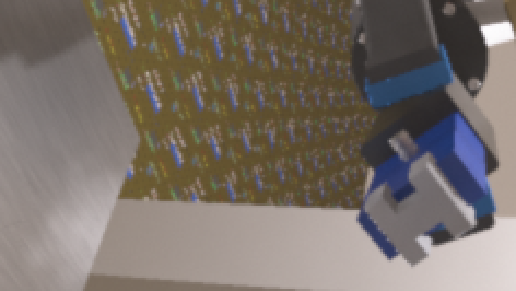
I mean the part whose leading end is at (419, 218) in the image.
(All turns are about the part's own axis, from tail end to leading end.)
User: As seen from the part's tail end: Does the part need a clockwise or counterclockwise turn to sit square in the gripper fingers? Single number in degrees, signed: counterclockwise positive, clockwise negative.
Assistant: 18

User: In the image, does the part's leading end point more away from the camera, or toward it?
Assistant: Toward
